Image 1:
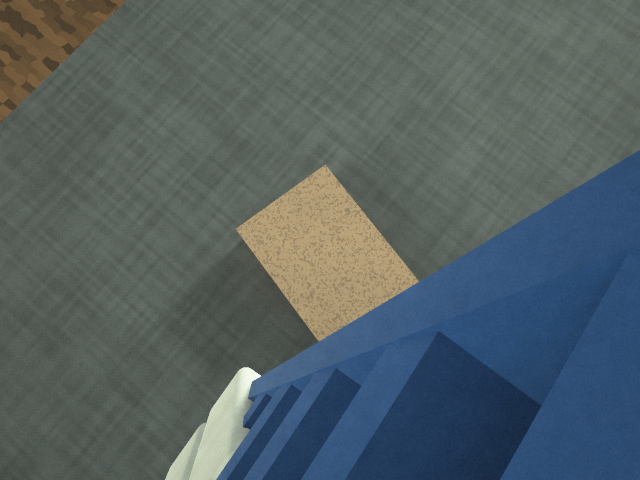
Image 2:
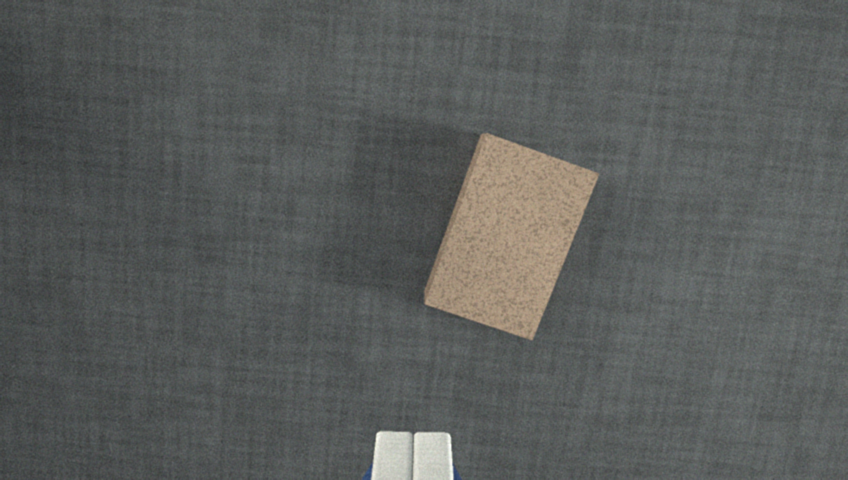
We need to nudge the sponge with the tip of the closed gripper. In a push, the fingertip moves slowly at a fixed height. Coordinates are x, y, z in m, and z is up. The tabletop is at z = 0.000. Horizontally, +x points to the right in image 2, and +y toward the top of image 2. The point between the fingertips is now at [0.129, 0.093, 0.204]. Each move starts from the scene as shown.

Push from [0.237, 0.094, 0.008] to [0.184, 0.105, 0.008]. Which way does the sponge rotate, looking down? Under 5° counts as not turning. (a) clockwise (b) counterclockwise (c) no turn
c

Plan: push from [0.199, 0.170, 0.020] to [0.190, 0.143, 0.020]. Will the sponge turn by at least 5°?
No.

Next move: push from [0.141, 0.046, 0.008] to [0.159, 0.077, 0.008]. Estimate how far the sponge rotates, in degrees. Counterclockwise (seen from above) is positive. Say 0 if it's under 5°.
0

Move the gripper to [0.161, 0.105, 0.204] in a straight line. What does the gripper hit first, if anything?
Nothing

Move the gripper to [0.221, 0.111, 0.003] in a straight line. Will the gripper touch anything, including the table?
Yes

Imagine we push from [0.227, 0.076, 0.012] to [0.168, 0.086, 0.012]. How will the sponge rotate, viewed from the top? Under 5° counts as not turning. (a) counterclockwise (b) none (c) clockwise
c

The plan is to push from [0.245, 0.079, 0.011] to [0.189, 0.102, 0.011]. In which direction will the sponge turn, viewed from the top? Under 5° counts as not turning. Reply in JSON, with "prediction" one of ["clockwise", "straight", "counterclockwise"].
{"prediction": "straight"}
